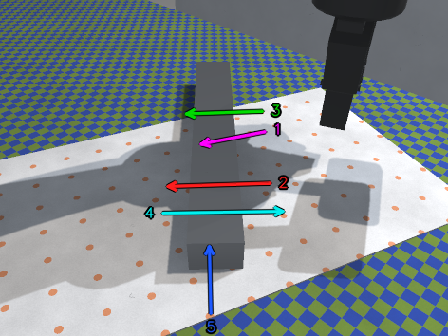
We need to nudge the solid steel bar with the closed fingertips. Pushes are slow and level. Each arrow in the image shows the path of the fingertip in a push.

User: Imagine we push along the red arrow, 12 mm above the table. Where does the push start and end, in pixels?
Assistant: From [269, 183] to [168, 186]

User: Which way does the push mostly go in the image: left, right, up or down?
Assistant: left

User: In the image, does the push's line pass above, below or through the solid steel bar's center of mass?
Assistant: Below it

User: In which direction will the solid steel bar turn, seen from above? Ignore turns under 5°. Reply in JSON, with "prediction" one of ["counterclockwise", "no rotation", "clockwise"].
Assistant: {"prediction": "clockwise"}
